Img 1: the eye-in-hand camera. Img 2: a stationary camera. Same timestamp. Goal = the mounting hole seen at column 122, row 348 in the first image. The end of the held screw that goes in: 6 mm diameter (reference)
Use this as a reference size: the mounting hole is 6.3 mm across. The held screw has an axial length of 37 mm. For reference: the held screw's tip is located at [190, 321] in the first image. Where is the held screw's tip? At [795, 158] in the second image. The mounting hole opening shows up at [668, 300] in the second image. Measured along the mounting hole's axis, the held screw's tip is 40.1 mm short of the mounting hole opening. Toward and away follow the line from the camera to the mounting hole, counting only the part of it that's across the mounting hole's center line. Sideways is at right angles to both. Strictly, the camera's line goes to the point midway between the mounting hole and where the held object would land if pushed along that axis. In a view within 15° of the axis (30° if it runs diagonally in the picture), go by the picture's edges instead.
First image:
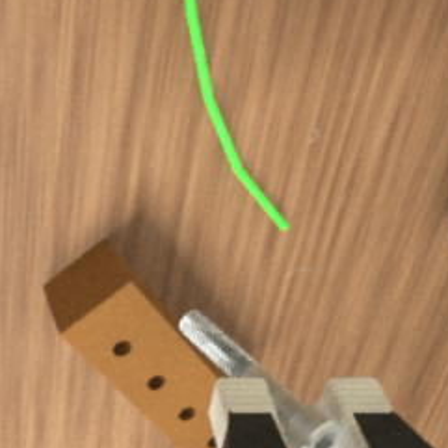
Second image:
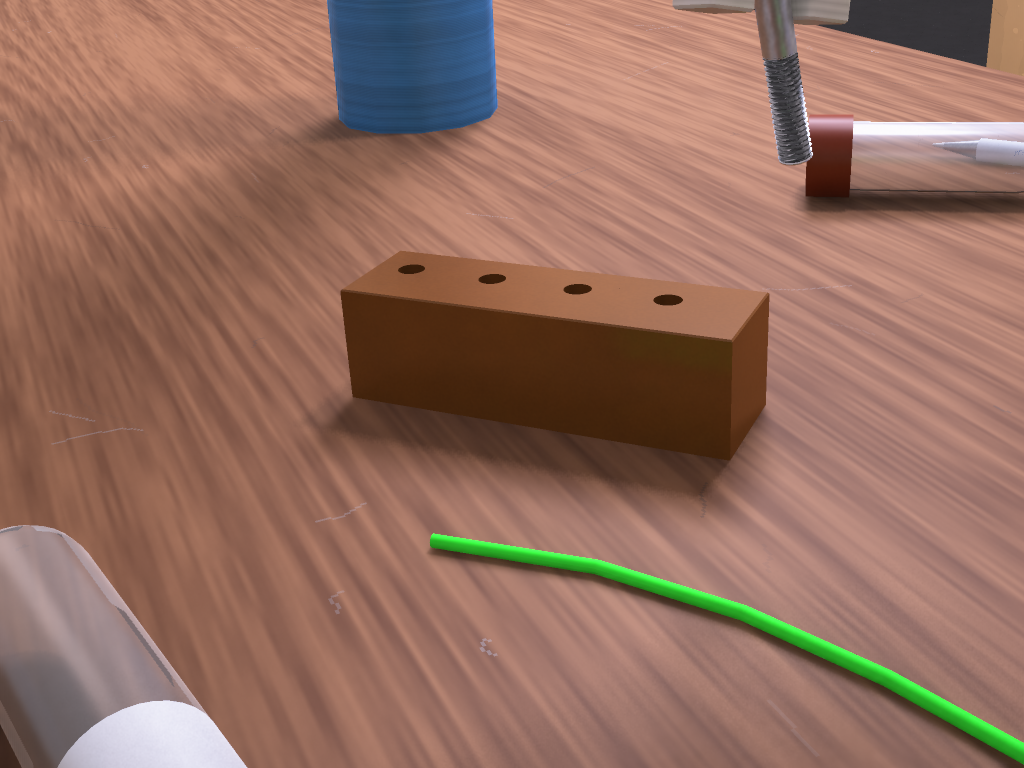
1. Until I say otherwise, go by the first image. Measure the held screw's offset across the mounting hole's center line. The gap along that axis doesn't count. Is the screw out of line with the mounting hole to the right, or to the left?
right
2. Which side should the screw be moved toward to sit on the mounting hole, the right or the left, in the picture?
left
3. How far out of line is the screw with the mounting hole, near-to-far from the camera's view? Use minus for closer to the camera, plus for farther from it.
-36.0 mm
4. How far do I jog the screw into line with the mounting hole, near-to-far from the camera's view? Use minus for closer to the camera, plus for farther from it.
+36.0 mm
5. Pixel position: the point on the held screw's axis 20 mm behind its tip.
[253, 378]
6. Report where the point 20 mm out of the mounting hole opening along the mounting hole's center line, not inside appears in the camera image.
[144, 394]
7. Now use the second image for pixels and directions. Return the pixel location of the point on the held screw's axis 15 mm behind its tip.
[783, 77]
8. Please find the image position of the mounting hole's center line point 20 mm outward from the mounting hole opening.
[667, 209]
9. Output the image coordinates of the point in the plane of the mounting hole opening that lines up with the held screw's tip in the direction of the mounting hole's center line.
[787, 367]
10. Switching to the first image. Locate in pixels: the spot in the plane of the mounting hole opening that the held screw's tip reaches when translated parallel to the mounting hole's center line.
[131, 235]
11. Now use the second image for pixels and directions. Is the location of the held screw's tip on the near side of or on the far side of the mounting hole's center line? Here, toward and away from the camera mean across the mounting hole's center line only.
near side
